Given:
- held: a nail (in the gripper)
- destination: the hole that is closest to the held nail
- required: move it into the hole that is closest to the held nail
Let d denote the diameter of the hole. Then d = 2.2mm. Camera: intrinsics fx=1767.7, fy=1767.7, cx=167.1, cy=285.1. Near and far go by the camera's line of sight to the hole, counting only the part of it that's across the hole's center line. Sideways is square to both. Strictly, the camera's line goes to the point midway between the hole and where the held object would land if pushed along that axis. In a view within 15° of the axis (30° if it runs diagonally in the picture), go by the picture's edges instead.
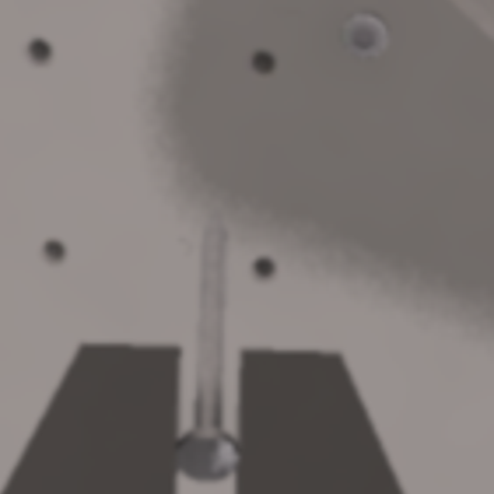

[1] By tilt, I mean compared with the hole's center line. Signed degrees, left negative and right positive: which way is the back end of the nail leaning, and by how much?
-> +12.6°

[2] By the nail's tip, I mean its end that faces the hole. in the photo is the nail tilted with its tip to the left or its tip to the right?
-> left

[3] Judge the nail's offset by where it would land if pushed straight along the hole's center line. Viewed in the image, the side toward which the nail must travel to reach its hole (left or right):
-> Left

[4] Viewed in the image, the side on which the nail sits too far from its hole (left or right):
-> Right

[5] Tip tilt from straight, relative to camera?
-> 3.8° toward the camera.

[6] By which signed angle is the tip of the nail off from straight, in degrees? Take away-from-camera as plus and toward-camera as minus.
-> -3.8°

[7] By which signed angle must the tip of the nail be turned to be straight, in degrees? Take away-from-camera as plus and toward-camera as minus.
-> +3.8°

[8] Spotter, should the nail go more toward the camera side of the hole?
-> Yes
